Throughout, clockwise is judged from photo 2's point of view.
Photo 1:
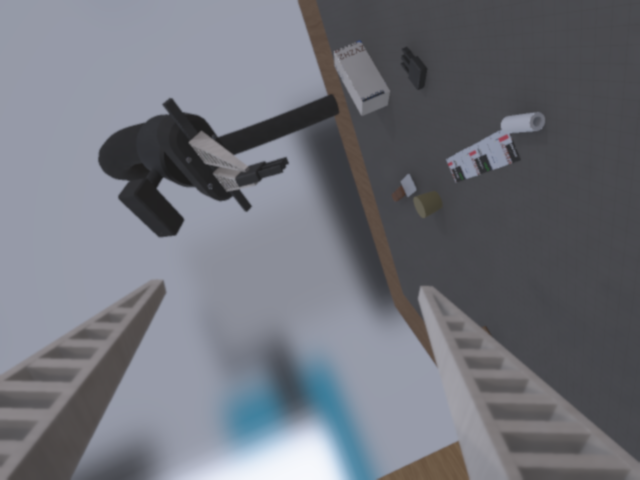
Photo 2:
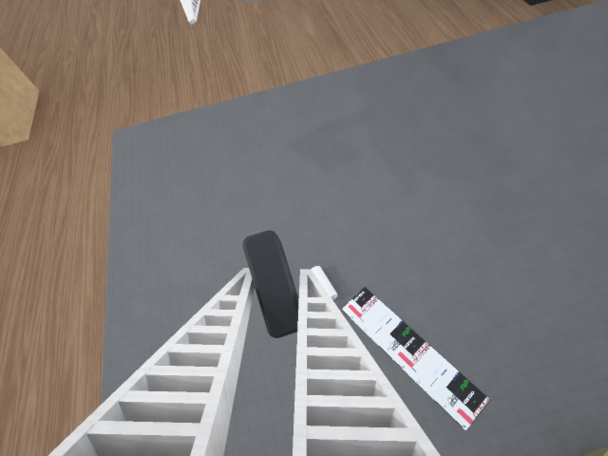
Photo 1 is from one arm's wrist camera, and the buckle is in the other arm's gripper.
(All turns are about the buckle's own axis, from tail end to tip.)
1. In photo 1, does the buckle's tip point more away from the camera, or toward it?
toward
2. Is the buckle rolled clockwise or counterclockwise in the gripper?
counterclockwise
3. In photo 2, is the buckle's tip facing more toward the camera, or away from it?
away
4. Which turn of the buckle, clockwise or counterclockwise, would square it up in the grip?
clockwise
